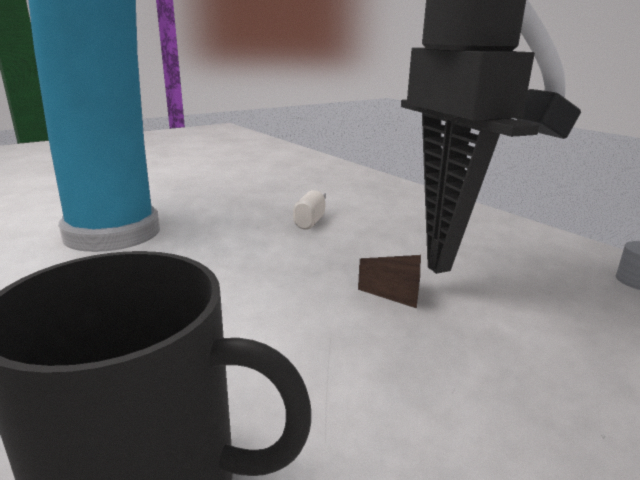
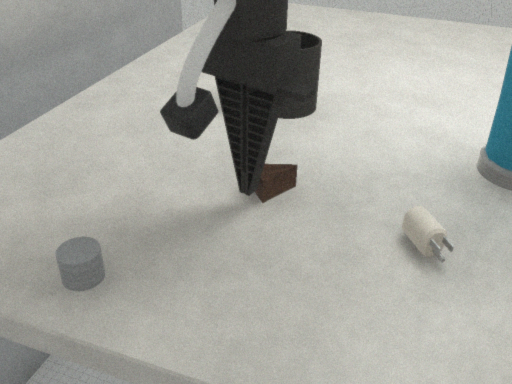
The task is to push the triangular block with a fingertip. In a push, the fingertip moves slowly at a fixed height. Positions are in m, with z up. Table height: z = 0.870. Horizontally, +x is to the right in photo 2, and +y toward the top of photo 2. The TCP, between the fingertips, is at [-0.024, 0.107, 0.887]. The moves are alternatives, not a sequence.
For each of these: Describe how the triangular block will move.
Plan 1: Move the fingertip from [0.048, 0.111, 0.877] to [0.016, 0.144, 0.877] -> It slides, and turns counterclockwise by about 40° (seen from above).
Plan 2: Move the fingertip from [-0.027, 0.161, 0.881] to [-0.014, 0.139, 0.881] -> It slides, and turns counterclockwise by about 35° (seen from above).
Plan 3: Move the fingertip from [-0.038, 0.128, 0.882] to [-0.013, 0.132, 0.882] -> It slides along with almost no turn.
